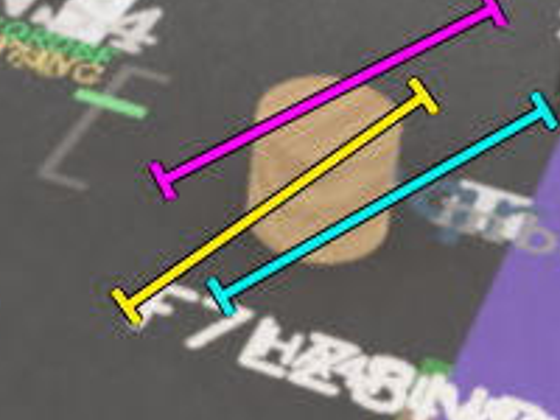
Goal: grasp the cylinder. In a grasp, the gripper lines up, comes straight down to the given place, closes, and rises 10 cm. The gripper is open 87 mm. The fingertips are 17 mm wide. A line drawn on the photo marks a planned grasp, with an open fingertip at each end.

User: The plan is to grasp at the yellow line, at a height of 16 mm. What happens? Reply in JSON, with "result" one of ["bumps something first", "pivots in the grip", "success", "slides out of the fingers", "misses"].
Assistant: {"result": "success"}
